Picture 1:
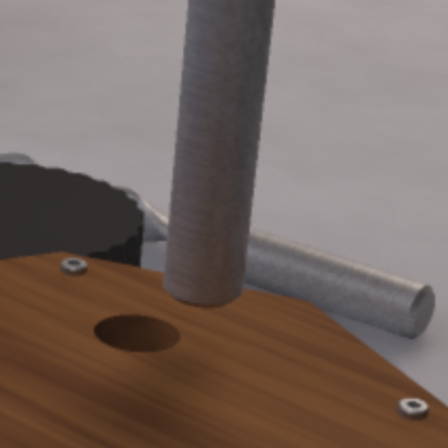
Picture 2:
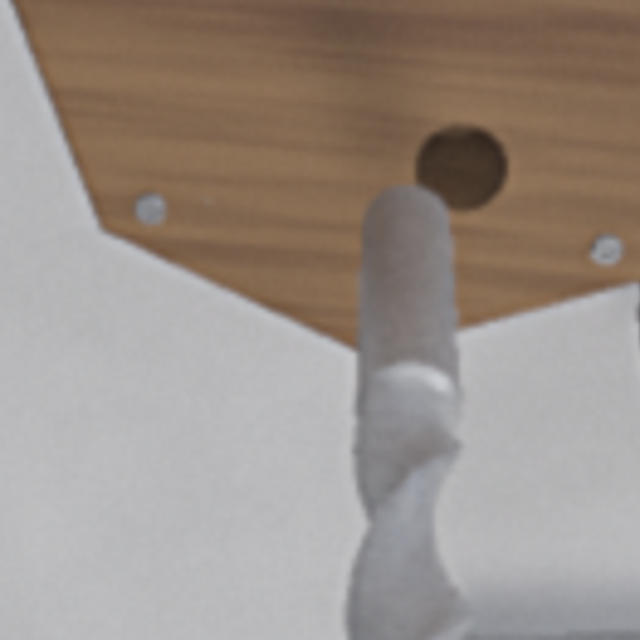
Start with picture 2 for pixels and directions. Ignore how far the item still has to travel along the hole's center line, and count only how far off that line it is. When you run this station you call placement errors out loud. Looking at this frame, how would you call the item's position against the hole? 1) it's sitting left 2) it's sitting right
1

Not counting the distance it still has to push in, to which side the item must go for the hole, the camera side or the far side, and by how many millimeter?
To the camera side, 4.0 mm.
